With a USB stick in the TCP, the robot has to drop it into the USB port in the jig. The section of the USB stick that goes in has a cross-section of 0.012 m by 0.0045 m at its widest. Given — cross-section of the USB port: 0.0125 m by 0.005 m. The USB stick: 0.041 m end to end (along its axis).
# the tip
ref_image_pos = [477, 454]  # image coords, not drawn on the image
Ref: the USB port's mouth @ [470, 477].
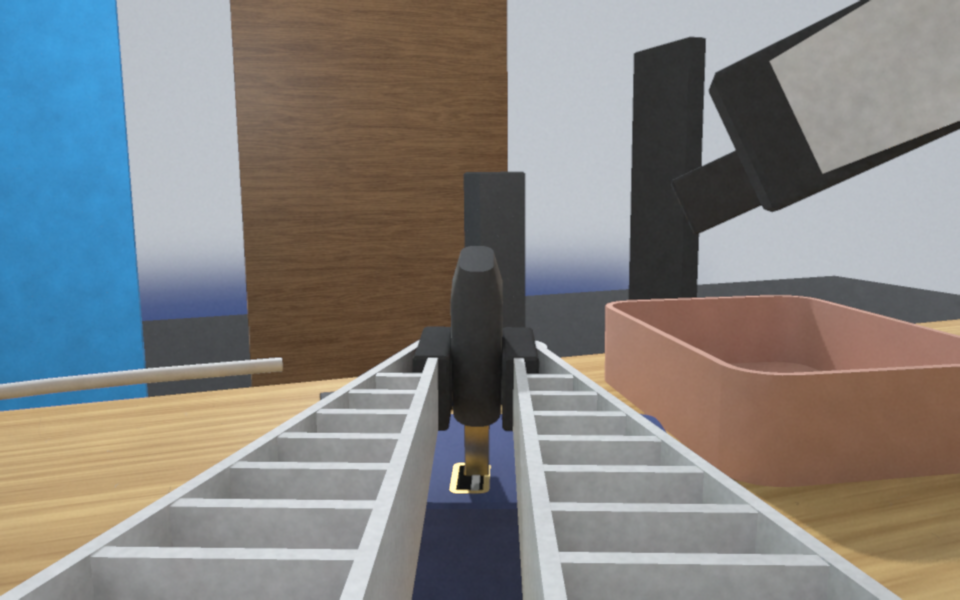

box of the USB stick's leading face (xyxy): [464, 434, 489, 476]
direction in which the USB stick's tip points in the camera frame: [0.00, 0.87, 0.49]
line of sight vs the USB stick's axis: 49.7°
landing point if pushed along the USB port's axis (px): [477, 471]
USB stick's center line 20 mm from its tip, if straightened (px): [476, 351]
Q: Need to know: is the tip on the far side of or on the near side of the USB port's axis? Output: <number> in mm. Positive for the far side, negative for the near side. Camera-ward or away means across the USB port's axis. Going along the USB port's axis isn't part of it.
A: 2.8
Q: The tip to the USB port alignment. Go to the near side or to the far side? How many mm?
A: near side, 2.8 mm
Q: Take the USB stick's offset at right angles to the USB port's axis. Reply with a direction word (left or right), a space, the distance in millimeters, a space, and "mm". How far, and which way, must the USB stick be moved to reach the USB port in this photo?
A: left 1.3 mm
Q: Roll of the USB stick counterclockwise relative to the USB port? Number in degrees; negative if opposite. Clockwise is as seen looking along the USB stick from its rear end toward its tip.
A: 0.7
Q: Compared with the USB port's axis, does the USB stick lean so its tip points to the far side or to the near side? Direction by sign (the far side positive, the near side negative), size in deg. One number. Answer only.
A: 20.0
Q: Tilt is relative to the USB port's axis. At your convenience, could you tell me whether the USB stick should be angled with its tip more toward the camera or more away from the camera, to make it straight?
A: Toward
